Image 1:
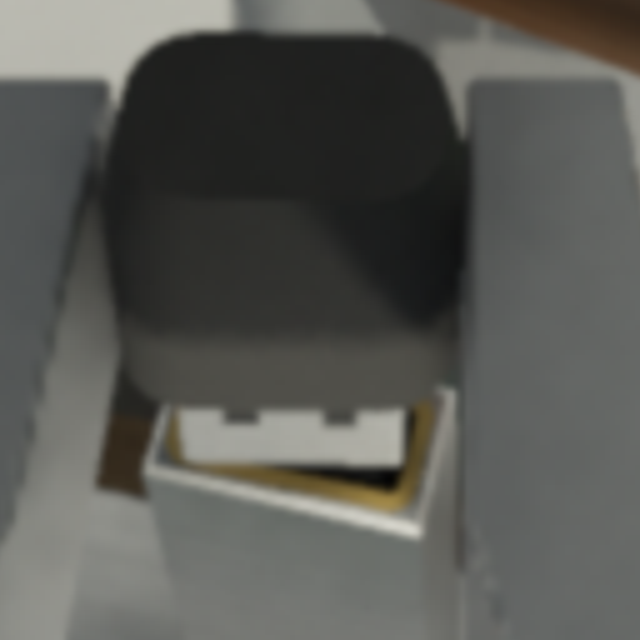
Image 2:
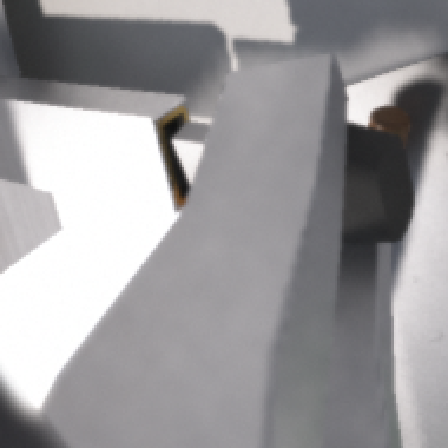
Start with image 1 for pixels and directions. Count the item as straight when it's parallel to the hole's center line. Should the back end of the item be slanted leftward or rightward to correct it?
It should be slanted leftward.
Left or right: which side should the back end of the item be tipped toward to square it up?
Left
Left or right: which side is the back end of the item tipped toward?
Right
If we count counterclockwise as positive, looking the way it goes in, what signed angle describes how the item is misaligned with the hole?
13°
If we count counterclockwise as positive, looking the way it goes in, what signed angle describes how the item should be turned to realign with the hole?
-13°
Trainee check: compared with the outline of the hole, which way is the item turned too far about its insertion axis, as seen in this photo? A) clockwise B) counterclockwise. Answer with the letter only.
B
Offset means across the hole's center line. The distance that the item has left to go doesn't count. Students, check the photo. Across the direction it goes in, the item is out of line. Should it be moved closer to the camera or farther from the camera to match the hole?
Farther
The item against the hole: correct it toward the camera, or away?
away
